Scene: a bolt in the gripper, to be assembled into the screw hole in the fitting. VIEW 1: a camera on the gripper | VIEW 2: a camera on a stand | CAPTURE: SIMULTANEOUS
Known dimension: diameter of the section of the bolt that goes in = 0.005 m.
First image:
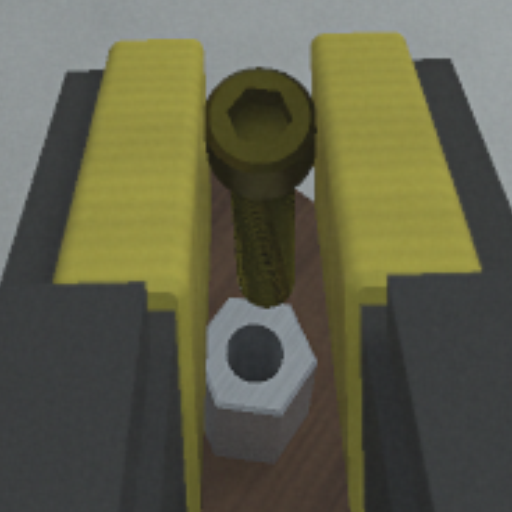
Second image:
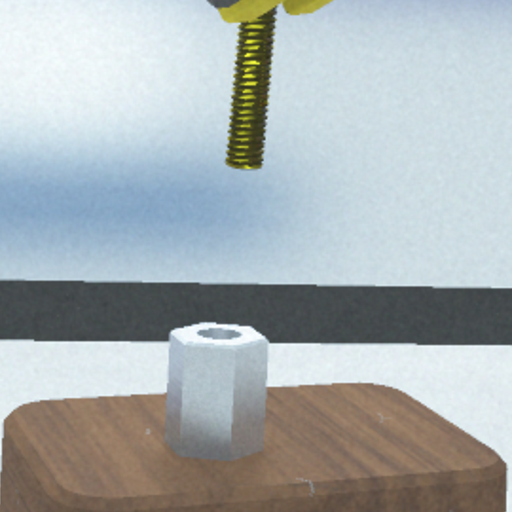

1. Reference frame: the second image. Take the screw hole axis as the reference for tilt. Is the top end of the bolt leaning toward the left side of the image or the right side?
Right side

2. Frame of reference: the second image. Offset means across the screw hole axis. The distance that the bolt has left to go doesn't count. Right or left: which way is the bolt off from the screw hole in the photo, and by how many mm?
Right, 2 mm

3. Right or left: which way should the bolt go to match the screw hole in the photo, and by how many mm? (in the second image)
Left, 2 mm

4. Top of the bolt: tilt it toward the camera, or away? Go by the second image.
Away

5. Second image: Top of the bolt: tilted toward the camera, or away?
Toward

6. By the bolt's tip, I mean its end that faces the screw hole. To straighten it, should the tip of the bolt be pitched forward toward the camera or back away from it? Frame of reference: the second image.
The tip should be pitched forward toward the camera.

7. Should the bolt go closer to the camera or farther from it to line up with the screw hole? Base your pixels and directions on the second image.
Farther

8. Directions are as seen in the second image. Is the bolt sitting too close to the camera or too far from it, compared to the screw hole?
Too close

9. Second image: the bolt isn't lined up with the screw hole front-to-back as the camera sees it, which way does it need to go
back, away from the camera
